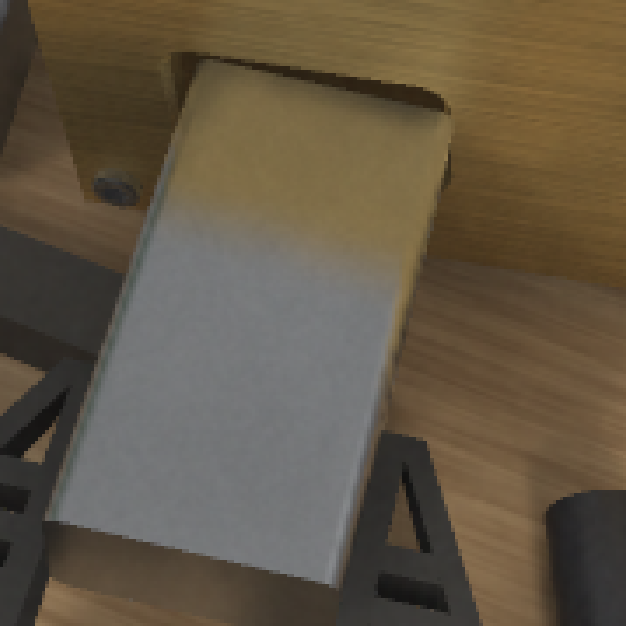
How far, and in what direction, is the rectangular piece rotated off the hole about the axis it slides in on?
6.8 degrees clockwise
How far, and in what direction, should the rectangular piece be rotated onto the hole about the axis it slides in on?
6.8 degrees counterclockwise
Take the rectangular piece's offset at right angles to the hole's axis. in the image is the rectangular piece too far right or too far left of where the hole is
too far right
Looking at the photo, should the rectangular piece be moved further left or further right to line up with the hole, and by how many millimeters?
Further left, 1.7 mm
